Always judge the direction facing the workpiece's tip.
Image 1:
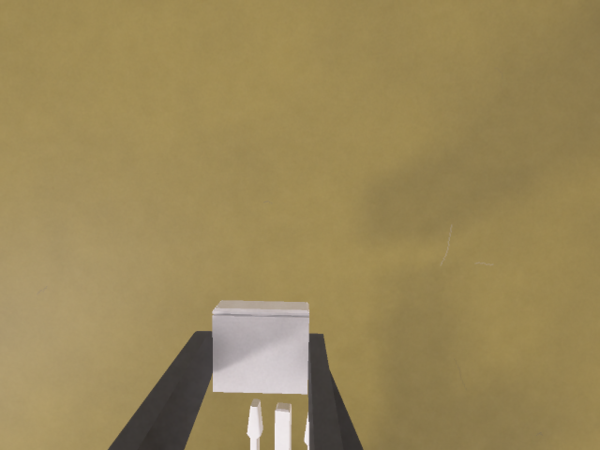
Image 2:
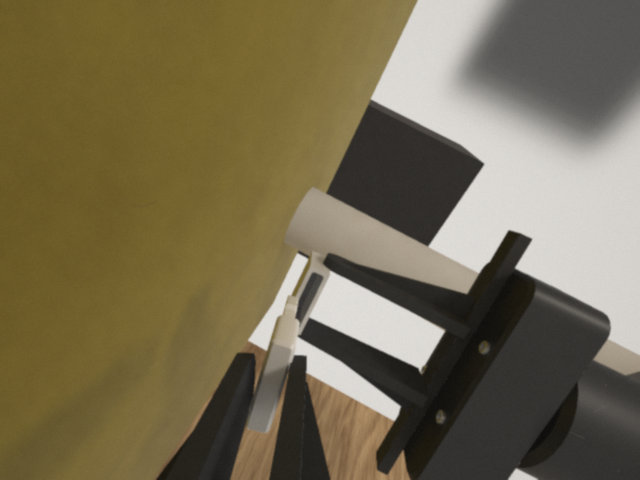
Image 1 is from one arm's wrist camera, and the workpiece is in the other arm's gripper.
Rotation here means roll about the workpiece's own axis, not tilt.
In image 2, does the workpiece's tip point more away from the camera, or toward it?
away
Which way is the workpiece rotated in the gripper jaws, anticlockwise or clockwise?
anticlockwise
